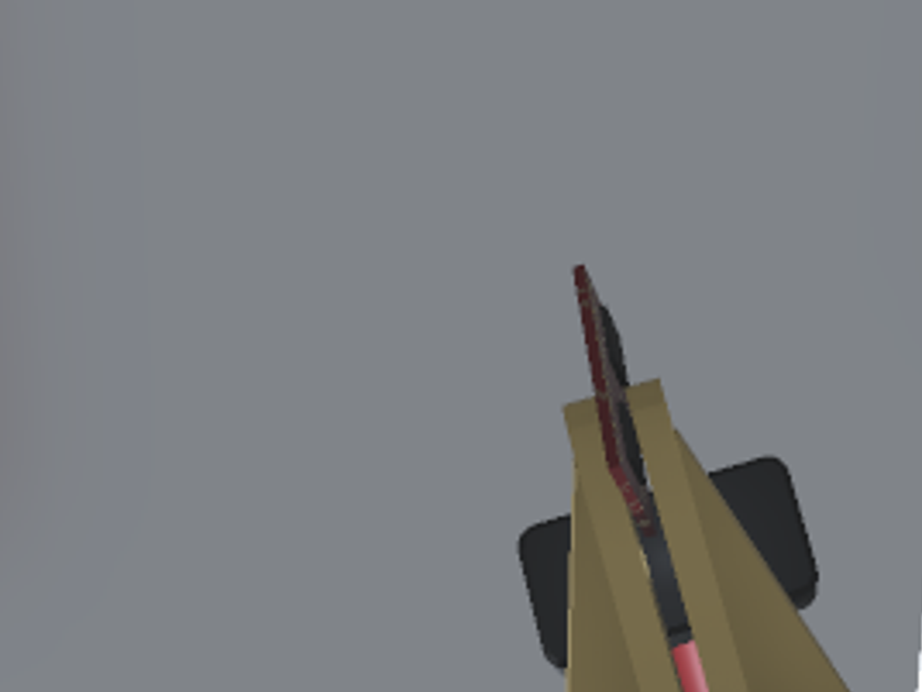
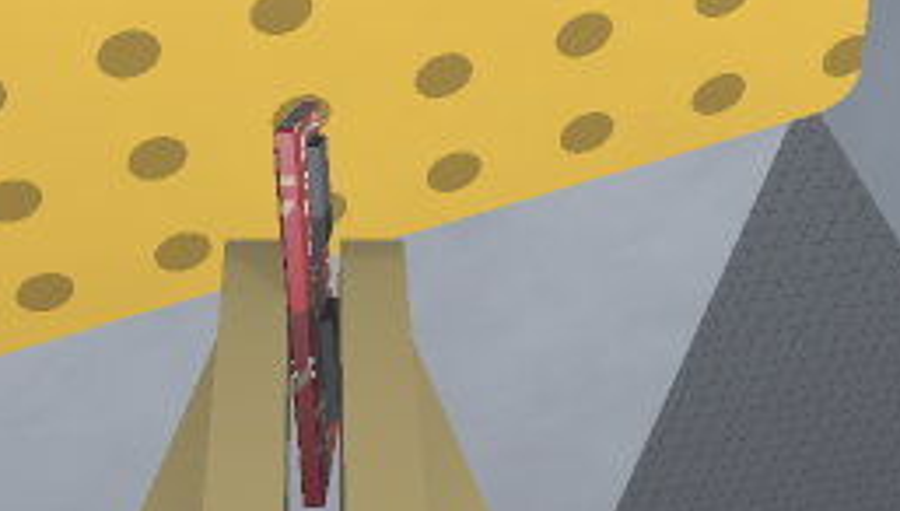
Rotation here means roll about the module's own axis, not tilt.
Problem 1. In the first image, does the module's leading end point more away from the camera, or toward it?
Toward
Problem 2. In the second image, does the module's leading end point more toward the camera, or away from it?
Away
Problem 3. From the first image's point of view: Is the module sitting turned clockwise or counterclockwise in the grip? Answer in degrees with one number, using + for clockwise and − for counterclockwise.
4
